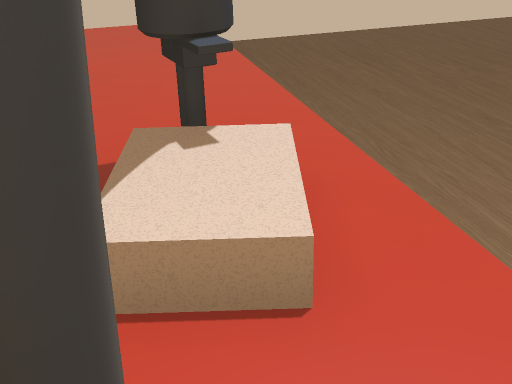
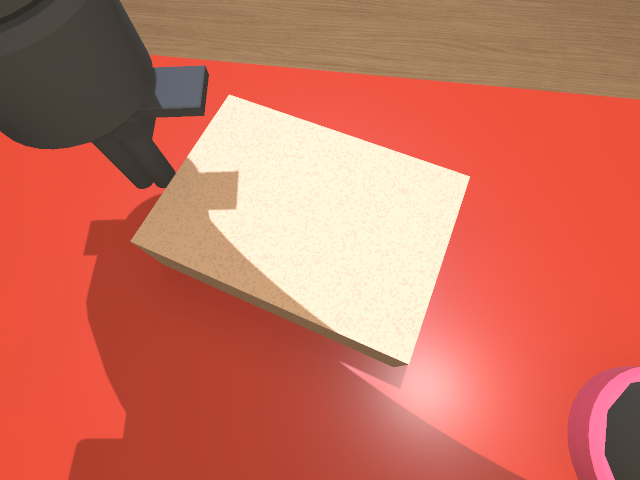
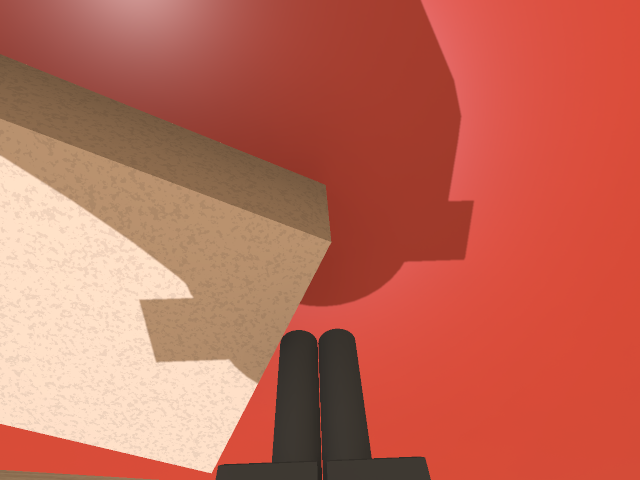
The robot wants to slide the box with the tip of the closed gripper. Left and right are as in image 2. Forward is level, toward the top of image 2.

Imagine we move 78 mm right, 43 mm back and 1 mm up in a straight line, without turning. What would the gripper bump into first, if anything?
The box
